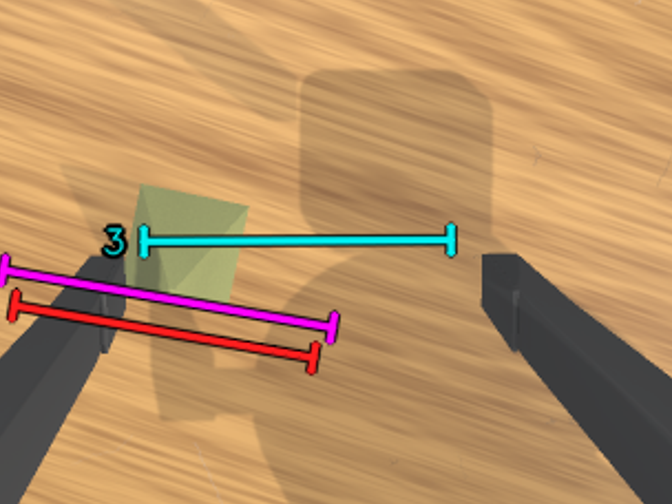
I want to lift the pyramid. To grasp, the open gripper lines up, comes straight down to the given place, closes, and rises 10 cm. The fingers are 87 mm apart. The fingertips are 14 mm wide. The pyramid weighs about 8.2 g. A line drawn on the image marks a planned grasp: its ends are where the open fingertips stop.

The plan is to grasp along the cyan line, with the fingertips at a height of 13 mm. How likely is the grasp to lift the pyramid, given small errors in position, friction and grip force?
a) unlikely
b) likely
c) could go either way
a
